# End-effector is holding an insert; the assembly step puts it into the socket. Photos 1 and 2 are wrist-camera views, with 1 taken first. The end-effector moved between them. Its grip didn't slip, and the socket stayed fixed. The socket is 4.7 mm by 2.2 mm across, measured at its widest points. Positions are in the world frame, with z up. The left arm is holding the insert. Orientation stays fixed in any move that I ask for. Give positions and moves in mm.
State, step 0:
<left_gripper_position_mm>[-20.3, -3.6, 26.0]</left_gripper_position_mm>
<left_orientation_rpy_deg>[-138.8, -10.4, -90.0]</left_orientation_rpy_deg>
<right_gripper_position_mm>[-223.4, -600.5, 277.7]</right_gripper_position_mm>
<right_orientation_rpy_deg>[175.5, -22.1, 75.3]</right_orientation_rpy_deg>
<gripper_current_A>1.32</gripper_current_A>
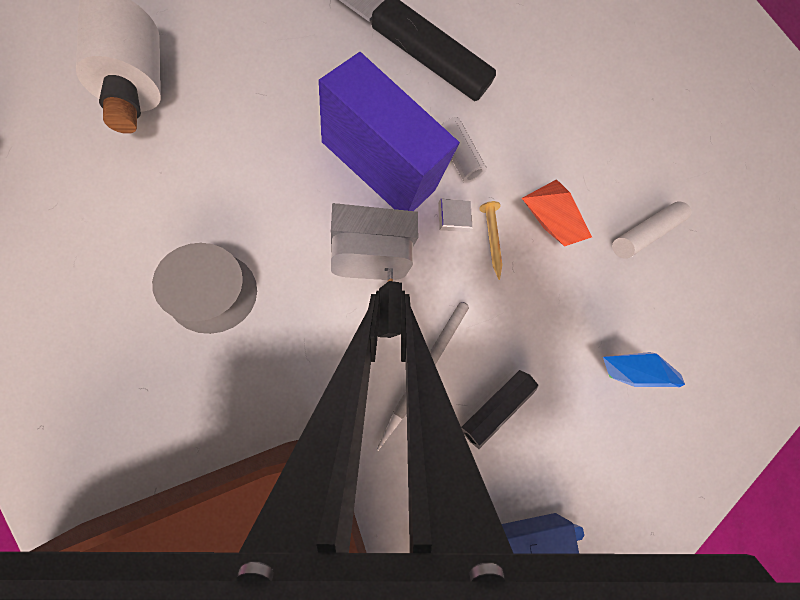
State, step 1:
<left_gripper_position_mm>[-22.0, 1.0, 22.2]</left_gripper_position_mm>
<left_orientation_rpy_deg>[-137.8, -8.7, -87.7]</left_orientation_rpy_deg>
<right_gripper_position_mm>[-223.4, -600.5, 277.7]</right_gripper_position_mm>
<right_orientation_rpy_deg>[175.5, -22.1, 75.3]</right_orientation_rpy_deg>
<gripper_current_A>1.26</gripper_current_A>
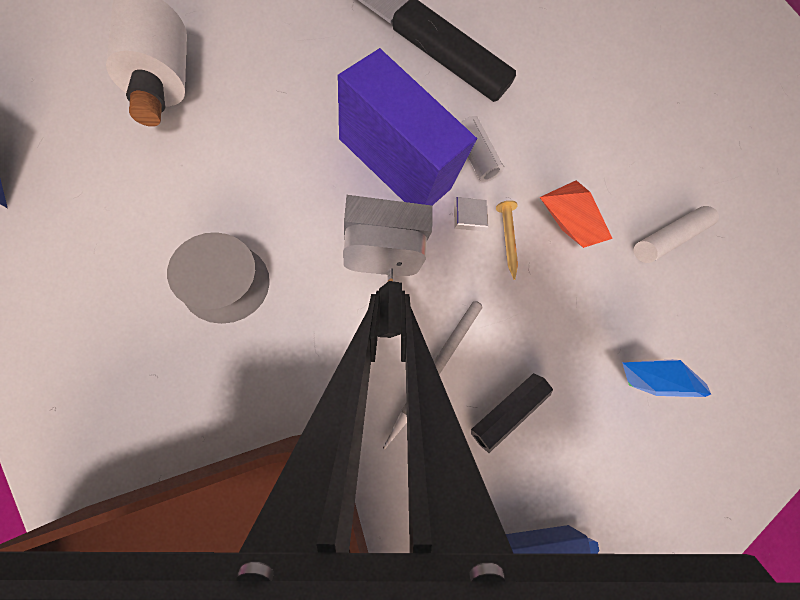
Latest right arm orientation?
[175.5, -22.1, 75.3]
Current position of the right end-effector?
[-223.4, -600.5, 277.7]
